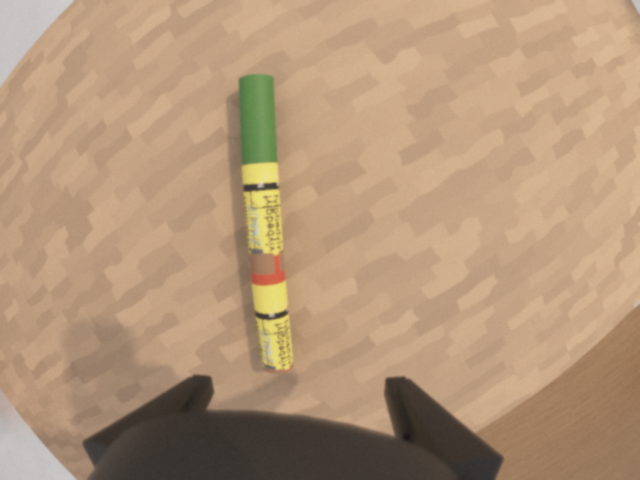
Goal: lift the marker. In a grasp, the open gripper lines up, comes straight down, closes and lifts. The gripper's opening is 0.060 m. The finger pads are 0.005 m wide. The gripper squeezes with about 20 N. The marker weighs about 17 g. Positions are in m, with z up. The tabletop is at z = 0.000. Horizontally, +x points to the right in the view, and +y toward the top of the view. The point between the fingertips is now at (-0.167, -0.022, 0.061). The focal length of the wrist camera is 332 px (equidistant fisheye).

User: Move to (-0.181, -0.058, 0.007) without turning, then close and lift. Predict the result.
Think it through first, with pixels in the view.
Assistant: Open fingertips: (225, 379) and (335, 382)
Their height above the table: 0.007 m
Way in: clear.
Between the pads: nothing. They close 0.009 m to the side of it.
Answer: The fingers miss it, and close on air.
